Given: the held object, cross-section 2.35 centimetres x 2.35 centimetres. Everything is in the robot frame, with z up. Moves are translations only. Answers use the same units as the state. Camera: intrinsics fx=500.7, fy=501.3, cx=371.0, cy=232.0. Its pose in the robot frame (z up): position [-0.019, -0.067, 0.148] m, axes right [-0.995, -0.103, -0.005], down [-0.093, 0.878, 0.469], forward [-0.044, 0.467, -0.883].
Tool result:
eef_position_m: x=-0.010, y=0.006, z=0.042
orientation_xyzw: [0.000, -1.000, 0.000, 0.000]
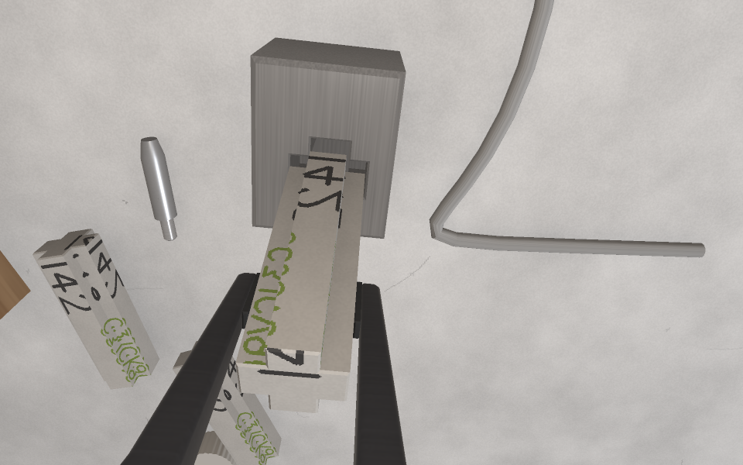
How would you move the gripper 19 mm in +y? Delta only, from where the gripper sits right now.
x=0.000, y=0.019, z=0.000

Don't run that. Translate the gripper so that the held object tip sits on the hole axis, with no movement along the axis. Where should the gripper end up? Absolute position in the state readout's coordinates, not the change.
x=-0.010, y=0.005, z=0.042
